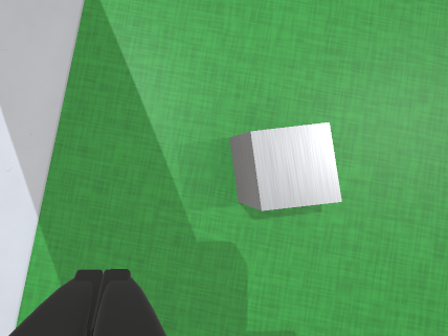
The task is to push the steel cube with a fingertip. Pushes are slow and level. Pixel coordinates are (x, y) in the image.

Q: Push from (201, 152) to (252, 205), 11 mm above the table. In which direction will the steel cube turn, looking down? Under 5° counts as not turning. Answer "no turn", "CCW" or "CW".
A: CCW
